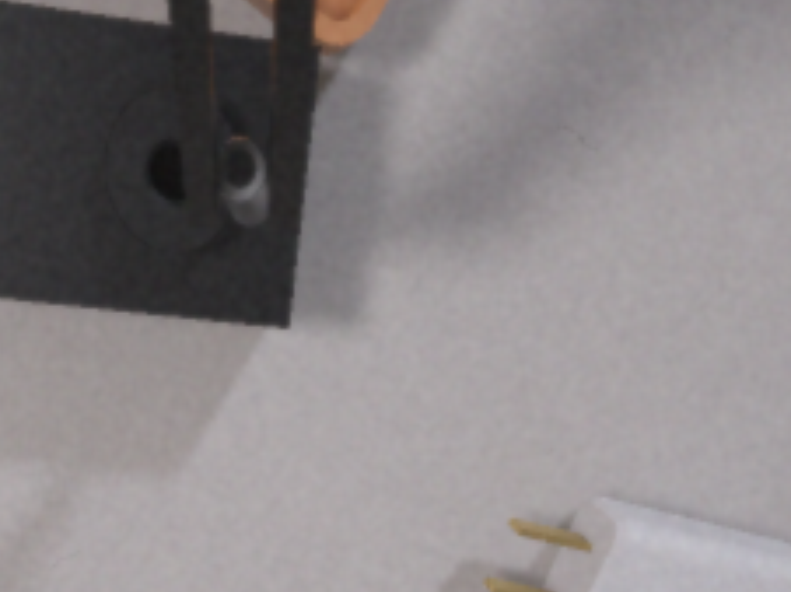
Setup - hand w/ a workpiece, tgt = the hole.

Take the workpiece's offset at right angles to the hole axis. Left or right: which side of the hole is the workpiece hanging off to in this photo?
right
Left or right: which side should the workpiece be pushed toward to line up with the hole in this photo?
left
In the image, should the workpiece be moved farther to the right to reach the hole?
No
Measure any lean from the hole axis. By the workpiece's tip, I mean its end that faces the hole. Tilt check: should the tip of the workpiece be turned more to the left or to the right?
left
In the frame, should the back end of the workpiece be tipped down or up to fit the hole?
down
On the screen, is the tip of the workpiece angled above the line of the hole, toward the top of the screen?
No
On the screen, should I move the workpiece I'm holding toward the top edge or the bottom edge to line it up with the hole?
top
